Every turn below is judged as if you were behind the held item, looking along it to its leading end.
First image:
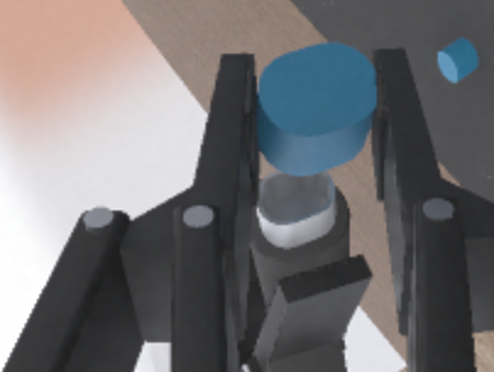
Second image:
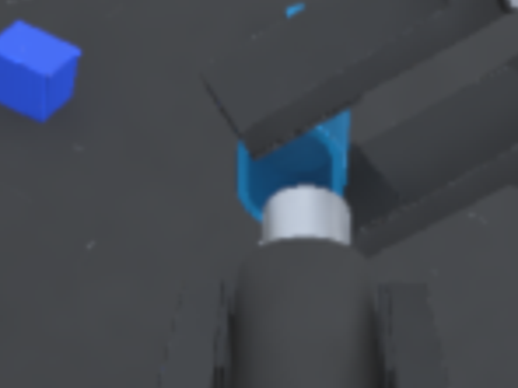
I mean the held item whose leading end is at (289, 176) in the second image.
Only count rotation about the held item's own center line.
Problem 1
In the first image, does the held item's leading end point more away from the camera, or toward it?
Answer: Away
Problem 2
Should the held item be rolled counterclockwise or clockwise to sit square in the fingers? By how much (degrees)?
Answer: Clockwise, 21.4°
